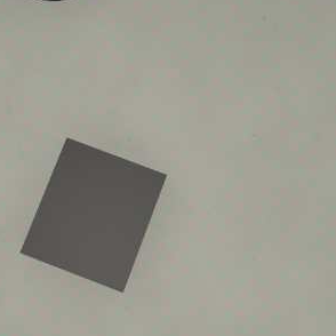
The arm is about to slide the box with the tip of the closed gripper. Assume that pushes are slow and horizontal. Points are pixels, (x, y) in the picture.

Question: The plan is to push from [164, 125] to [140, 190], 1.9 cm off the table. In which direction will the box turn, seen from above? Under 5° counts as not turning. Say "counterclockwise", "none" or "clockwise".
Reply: clockwise
